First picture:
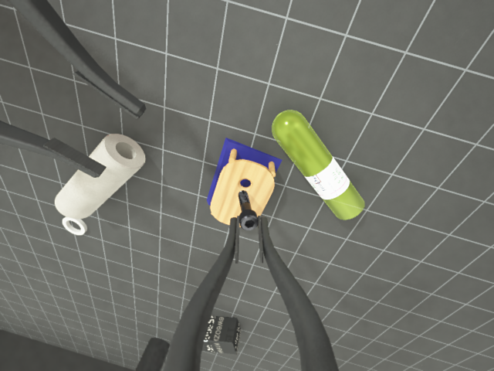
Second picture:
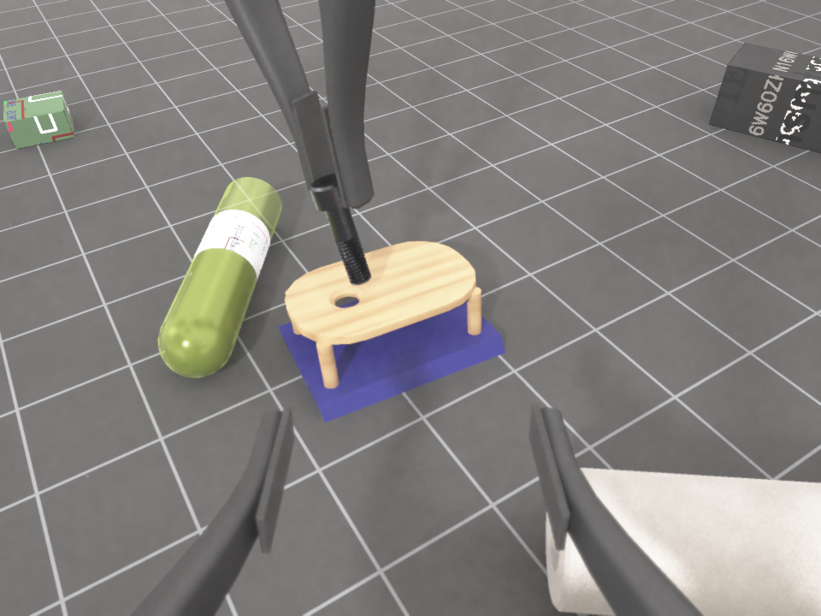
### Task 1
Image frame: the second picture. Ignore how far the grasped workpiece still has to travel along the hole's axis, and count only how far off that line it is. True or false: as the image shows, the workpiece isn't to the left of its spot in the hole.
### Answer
True
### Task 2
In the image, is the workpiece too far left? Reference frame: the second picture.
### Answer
No
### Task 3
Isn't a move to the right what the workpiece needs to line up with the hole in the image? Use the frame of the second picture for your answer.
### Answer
No
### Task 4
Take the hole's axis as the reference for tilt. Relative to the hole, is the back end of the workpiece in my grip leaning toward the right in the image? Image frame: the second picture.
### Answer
No
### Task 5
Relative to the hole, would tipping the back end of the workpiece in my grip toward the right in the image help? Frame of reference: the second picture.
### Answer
Yes
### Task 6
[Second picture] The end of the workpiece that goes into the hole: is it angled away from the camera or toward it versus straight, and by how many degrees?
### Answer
Toward the camera, 6°
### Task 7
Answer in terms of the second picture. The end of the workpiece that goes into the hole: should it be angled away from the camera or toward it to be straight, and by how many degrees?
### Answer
Away from the camera, 6°
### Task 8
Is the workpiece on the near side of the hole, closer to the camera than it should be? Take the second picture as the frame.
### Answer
No
